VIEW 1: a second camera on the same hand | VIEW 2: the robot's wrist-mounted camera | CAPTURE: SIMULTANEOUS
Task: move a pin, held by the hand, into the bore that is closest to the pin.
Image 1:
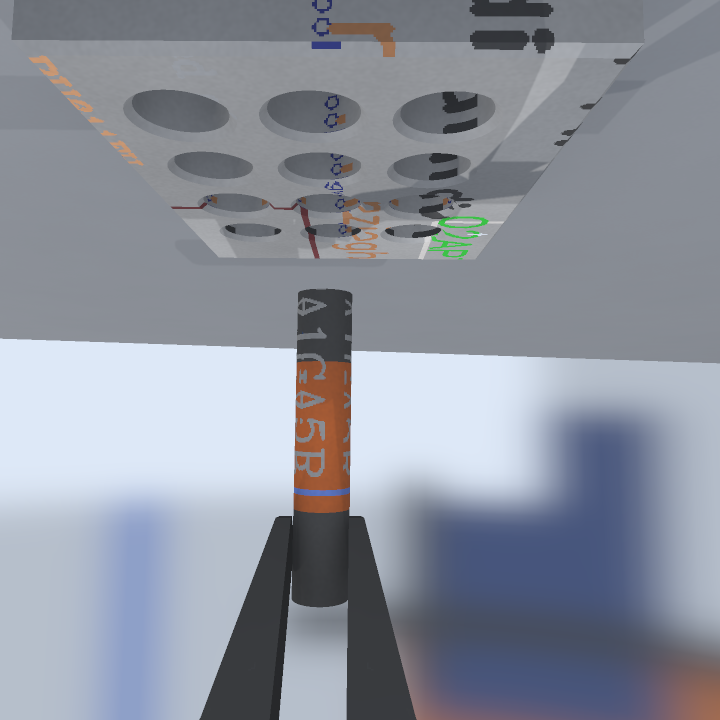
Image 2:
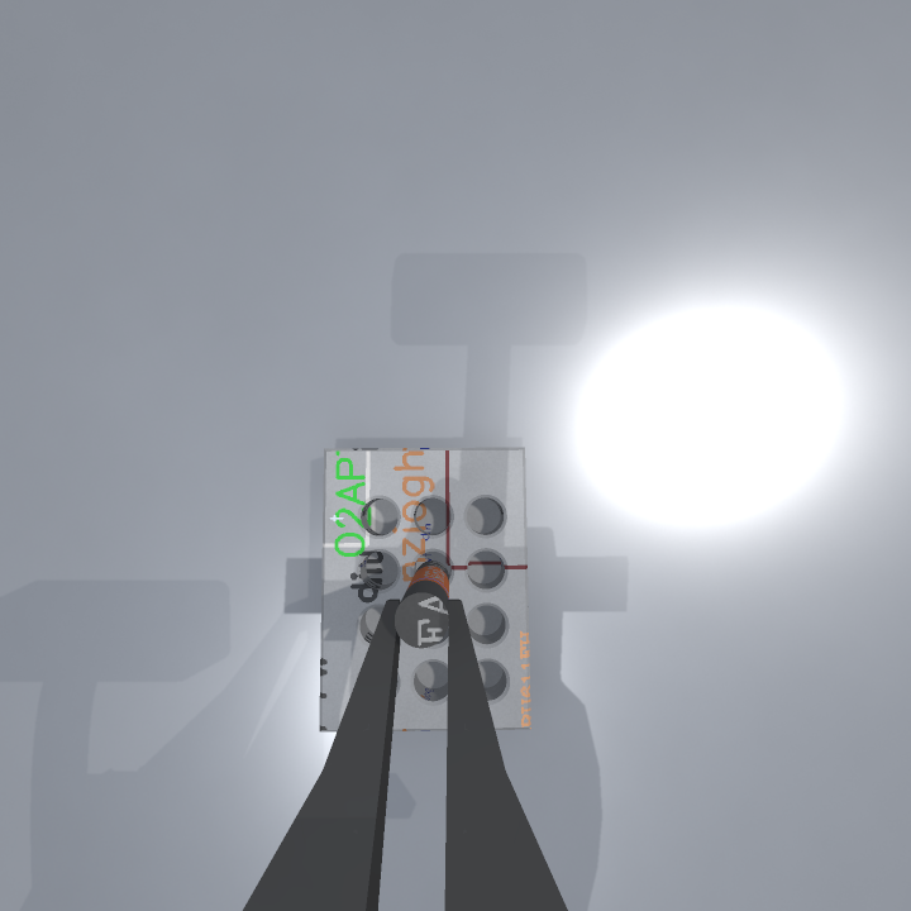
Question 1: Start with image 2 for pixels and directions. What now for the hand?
It's lined up and straight, so push it straight in.
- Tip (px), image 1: (325, 293)
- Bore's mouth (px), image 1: (328, 207)
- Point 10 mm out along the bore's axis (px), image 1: (327, 259)
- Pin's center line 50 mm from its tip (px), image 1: (320, 574)
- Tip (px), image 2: (431, 578)
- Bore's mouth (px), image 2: (432, 570)
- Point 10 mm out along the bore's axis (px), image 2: (431, 575)
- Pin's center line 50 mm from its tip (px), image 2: (422, 615)
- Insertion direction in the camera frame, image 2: [-0.01, 0.10, 1.00]
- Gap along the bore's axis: 16 mm
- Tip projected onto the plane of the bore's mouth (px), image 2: (433, 570)
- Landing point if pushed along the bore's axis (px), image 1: (326, 207)
